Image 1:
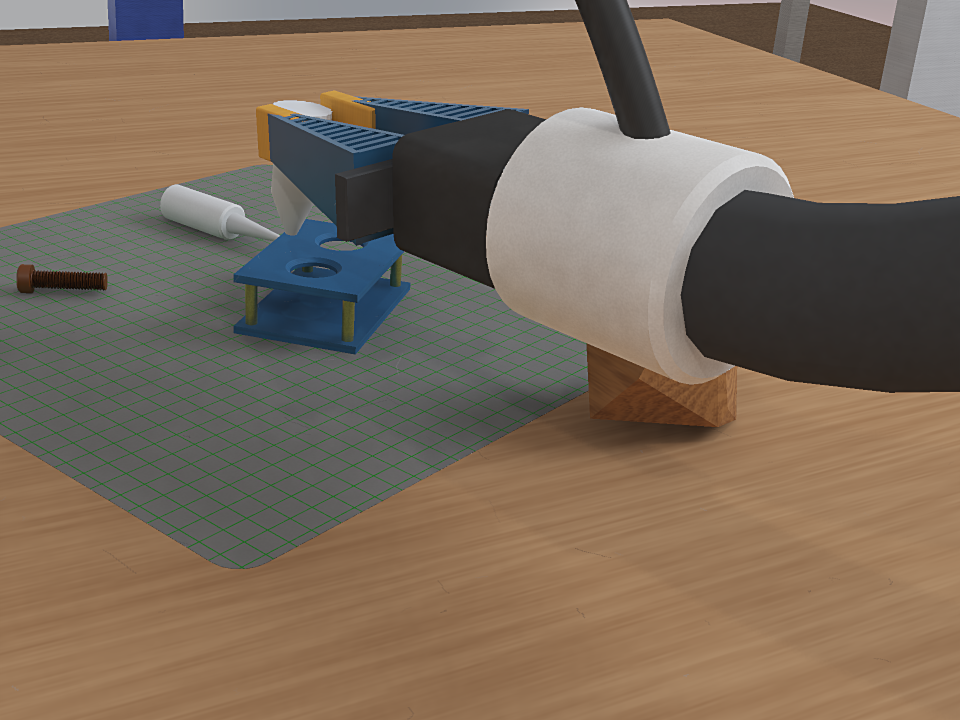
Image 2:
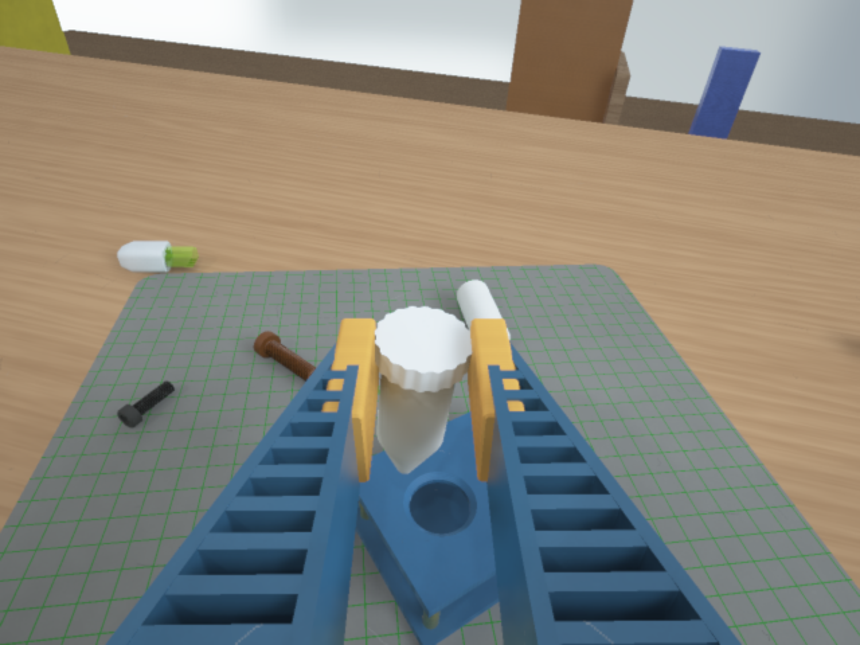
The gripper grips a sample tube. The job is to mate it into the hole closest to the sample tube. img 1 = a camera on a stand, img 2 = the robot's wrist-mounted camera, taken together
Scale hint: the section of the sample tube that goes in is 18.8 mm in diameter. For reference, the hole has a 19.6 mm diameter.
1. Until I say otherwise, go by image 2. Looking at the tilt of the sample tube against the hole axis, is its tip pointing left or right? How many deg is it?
left, 4°

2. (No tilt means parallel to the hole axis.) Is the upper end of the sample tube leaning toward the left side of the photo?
No

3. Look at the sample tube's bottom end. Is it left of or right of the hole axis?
left

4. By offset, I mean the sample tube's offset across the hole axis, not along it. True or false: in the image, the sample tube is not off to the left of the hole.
False

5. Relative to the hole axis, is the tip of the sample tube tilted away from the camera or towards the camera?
away

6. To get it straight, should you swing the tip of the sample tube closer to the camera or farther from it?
closer
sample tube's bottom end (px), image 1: [291, 233]
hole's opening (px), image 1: [313, 267]
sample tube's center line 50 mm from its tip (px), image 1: [301, 112]
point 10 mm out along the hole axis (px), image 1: [314, 244]
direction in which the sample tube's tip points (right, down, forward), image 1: [-0.14, 0.90, 0.41]
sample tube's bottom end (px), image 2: [404, 467]
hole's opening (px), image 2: [440, 502]
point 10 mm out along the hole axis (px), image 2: [442, 483]
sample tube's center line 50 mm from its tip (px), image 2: [423, 342]
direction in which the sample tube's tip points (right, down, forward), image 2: [-0.12, 0.76, 0.63]
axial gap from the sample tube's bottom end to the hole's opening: 17 mm
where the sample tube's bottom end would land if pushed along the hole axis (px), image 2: [403, 501]
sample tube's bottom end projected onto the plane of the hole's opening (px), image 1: [290, 273]

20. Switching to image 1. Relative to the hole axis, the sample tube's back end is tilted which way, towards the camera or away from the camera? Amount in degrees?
0°
